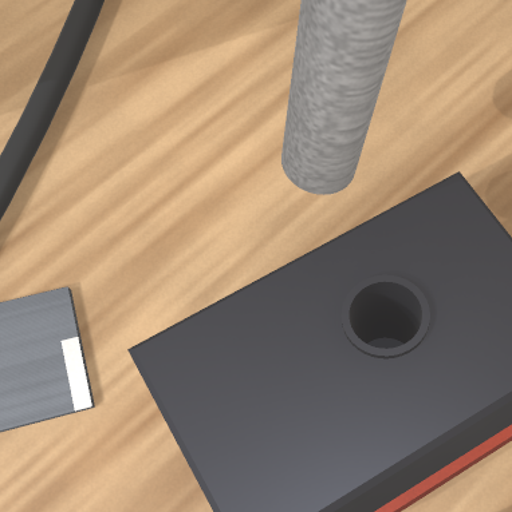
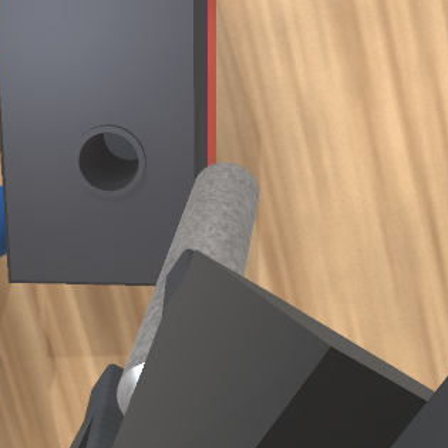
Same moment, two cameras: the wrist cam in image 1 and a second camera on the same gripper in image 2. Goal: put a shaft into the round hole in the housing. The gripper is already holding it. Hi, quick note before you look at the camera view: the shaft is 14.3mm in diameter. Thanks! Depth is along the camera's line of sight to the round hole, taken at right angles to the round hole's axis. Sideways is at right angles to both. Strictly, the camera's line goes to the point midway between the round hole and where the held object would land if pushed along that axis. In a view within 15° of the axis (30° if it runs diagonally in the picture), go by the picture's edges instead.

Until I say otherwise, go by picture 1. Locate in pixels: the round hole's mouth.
x=385, y=314

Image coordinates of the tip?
x=317, y=169

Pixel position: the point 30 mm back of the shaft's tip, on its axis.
x=343, y=48

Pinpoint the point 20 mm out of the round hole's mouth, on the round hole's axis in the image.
x=386, y=266

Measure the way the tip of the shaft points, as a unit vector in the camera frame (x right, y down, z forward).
[-0.23, 0.34, 0.91]

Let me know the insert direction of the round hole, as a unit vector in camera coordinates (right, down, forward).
[0.00, 0.34, 0.94]

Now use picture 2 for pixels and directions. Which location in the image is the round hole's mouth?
x=108, y=162

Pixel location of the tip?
x=227, y=187

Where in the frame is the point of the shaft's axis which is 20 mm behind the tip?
x=213, y=235

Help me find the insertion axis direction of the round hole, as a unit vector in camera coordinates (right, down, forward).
[0.06, -0.20, 0.98]

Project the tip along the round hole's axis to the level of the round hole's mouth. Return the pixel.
x=228, y=173

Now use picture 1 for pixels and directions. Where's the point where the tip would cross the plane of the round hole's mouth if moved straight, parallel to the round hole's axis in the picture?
x=322, y=203

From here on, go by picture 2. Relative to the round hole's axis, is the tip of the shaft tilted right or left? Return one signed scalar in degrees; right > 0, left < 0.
+1.4

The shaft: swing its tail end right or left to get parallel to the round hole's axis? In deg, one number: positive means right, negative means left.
+1.4

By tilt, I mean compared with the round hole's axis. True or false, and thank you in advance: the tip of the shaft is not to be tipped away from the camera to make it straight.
False

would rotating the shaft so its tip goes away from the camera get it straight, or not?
yes

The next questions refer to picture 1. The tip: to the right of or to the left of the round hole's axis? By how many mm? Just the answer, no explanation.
Left, 10.7 mm

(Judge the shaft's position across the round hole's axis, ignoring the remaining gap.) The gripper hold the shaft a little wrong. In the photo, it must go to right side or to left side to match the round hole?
Right side
